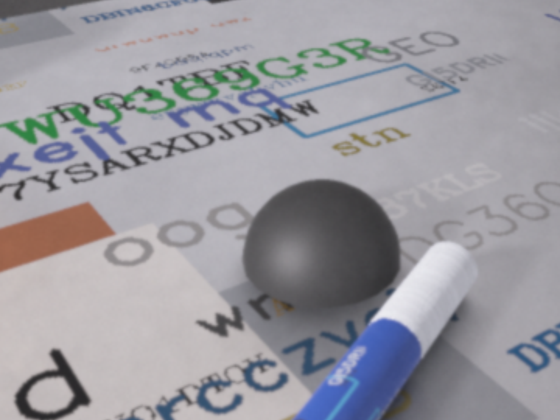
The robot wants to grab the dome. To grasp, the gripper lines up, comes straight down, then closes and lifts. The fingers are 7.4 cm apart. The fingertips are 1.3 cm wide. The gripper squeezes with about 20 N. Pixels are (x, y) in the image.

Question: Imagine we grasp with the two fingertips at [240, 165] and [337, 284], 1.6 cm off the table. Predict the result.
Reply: It slips out of the fingers as they lift.
